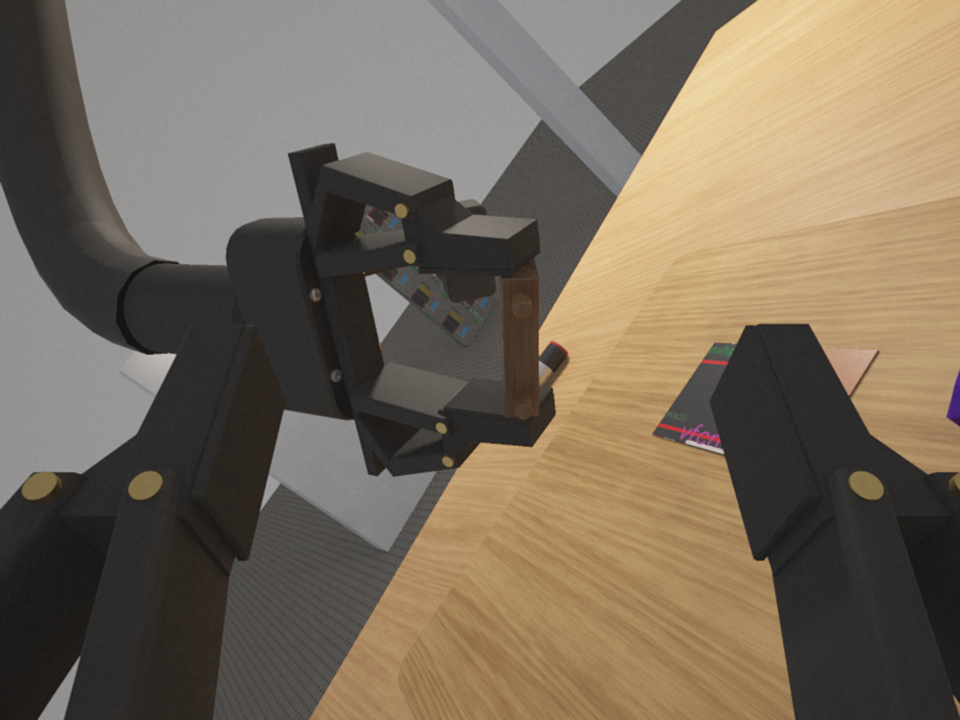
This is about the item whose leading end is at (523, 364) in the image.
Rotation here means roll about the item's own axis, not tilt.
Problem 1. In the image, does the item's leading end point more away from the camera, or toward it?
Toward
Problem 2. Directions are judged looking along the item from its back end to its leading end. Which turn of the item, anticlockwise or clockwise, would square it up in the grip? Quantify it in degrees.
Clockwise, 5 degrees
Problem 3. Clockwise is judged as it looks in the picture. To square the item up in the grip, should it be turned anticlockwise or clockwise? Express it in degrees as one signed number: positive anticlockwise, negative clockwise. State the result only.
5
